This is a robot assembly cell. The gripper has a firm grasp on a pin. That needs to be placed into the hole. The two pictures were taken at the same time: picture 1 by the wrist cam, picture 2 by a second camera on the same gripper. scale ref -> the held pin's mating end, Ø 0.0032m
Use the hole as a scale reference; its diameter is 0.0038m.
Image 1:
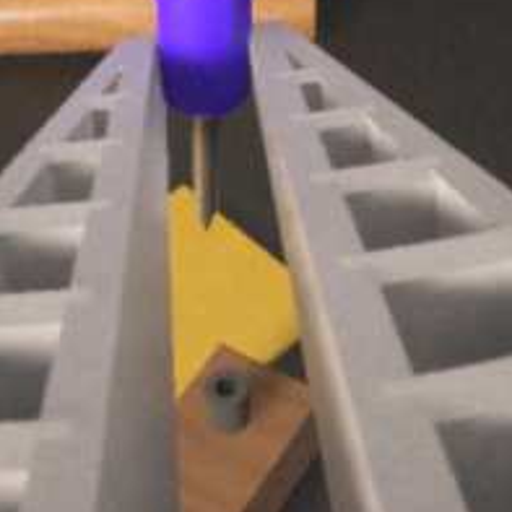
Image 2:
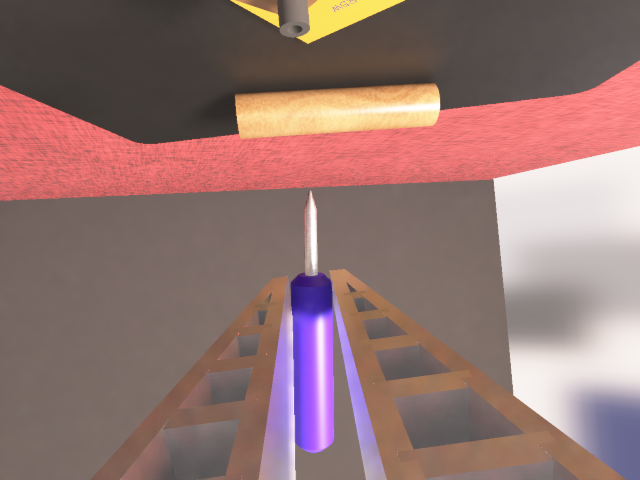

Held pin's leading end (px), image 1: (206, 231)
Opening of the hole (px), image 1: (225, 387)
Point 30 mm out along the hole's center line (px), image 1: (212, 283)
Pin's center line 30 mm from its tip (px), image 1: (204, 39)
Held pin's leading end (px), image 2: (310, 190)
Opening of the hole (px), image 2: (294, 29)
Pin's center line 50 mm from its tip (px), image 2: (313, 383)
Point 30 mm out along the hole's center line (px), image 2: (306, 154)
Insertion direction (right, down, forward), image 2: [-0.09, -1.00, 0.00]
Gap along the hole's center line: 38.3 mm
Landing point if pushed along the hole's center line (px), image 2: (295, 35)
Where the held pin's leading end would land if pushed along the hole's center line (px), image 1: (224, 372)

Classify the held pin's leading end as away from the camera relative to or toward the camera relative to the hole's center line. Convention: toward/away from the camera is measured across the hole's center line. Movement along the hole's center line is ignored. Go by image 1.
Away

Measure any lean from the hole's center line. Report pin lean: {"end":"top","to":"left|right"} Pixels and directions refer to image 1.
{"end":"top","to":"right"}

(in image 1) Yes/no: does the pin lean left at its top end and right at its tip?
no

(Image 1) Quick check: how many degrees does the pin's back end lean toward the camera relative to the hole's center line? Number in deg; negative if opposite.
-6.8

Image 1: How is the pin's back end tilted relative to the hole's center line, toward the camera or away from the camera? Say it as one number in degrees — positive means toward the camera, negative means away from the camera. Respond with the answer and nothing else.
-6.8

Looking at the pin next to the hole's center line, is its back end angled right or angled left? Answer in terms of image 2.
Left

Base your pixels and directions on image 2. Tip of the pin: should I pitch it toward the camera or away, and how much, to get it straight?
Away, 6.8°

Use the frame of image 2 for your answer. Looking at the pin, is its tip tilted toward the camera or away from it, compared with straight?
toward
